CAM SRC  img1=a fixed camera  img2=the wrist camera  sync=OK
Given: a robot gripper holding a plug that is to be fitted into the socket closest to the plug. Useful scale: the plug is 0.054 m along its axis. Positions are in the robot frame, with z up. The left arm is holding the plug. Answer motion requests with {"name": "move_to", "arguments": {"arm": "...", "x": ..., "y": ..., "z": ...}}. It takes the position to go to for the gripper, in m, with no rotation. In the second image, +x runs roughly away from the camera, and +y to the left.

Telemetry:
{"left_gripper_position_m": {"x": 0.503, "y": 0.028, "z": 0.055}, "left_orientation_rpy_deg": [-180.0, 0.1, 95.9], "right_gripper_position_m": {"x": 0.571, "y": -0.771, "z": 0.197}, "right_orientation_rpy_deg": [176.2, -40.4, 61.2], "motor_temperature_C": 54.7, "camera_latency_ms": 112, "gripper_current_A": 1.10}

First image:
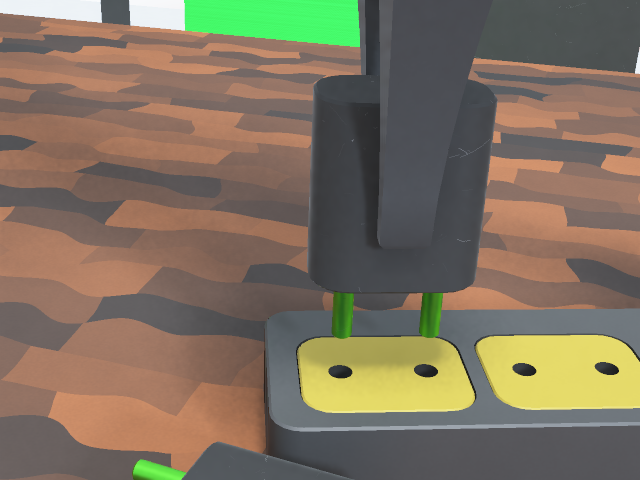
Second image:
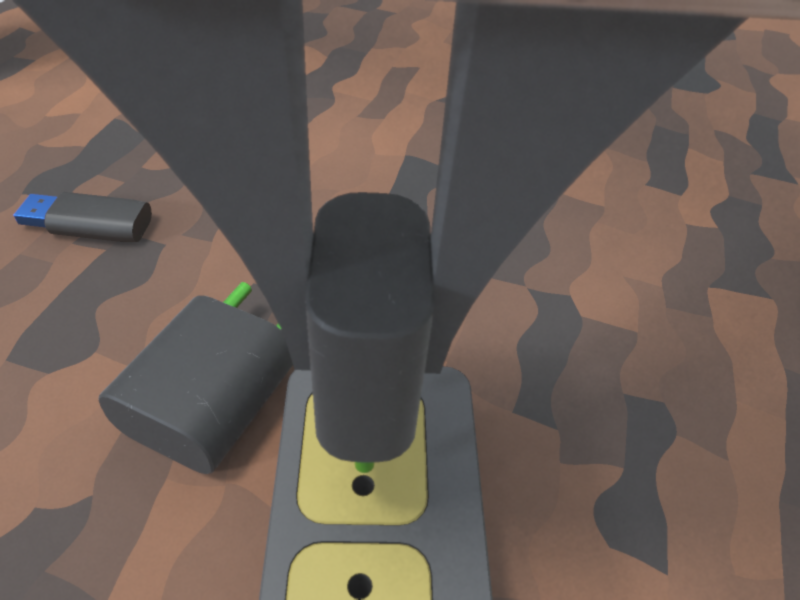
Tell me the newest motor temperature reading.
54.7 C

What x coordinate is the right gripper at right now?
0.571 m
